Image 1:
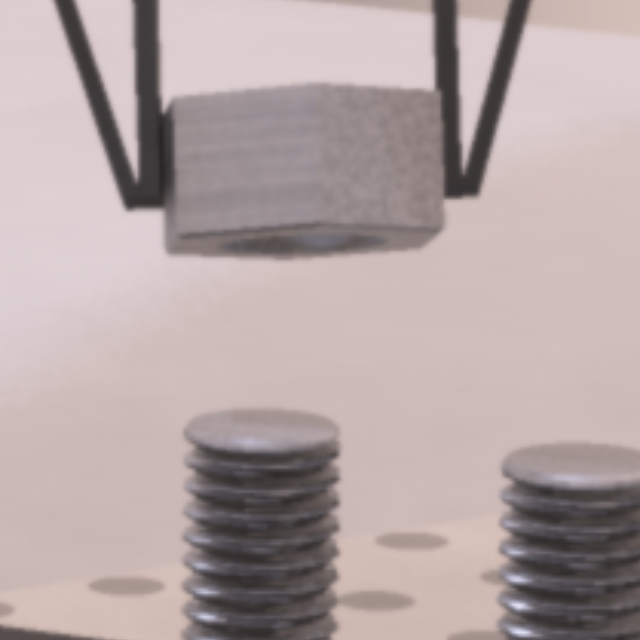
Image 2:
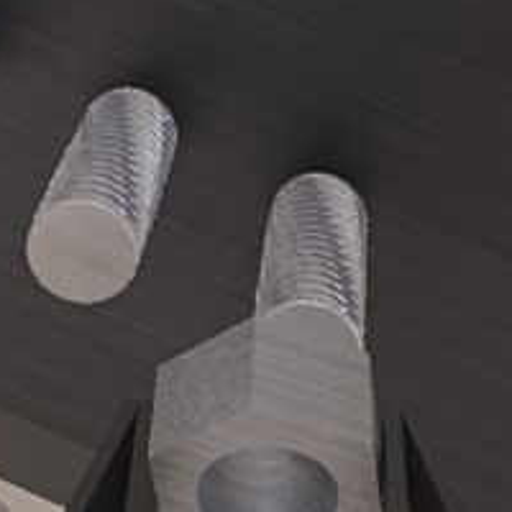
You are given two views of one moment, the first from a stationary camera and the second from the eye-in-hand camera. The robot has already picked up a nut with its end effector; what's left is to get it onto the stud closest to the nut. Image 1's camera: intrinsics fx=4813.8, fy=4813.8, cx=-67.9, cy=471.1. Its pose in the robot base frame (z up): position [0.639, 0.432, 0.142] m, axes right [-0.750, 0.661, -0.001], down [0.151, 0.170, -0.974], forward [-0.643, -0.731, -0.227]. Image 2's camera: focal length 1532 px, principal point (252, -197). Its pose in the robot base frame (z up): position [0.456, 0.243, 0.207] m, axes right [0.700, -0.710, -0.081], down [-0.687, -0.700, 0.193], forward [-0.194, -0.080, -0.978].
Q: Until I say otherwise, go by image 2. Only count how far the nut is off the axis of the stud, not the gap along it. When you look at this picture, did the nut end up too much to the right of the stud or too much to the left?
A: left
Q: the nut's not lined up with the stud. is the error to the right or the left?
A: to the left
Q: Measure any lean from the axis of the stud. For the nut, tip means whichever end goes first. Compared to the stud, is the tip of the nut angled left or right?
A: Left.
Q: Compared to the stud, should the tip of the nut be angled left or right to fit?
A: Right.
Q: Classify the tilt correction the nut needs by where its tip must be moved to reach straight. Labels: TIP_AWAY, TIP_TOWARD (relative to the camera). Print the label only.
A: TIP_AWAY
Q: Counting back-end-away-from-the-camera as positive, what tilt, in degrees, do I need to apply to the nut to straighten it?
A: -16.3 degrees
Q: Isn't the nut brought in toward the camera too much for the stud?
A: Yes
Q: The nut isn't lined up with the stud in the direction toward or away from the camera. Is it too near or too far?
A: Too near
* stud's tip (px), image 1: (262, 424)
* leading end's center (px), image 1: (303, 244)
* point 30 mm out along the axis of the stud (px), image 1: (268, 21)
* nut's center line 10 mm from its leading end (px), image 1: (298, 107)
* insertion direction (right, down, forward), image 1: [0.00, 0.97, 0.23]
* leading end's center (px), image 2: (270, 400)
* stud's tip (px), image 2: (306, 353)
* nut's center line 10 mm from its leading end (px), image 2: (267, 493)
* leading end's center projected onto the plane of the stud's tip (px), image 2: (279, 319)
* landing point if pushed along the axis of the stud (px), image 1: (299, 435)
